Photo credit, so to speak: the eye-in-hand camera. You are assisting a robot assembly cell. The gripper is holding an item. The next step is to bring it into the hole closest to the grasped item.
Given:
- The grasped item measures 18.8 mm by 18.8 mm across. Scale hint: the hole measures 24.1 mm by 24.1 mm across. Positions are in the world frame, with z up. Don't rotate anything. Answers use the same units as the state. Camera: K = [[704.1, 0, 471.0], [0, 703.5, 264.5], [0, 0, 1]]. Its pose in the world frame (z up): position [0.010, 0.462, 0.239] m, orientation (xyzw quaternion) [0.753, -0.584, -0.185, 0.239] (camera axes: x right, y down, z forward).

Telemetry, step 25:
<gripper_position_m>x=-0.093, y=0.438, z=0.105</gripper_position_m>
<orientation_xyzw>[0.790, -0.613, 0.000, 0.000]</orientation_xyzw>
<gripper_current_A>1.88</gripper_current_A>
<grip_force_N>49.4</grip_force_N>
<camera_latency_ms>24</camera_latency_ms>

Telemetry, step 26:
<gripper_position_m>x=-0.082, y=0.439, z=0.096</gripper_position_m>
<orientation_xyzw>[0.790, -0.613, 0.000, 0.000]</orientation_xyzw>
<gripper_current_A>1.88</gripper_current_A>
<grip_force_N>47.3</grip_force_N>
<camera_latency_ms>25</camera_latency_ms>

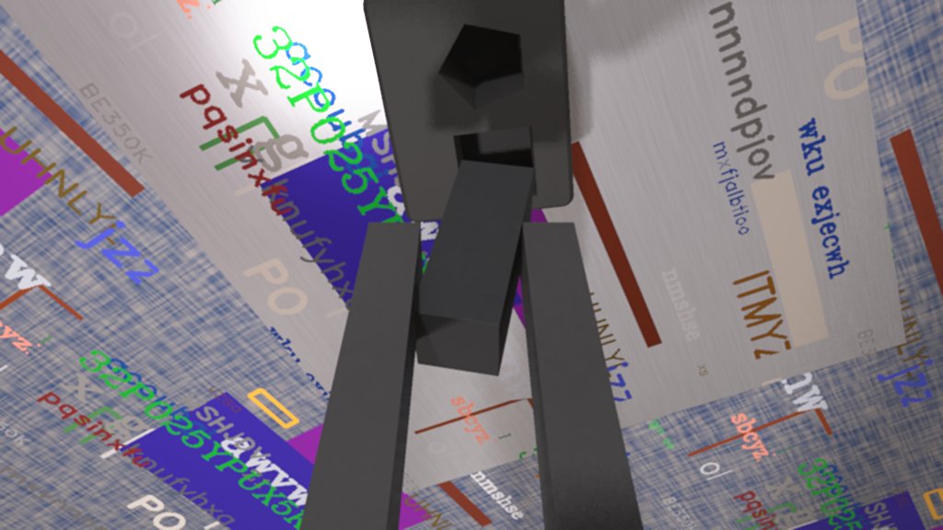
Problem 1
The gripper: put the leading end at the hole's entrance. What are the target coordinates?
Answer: x=-0.091, y=0.436, z=0.062
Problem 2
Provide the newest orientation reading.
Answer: [0.790, -0.613, 0.000, 0.000]
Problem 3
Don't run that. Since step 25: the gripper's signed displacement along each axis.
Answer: x=0.011, y=0.001, z=-0.009
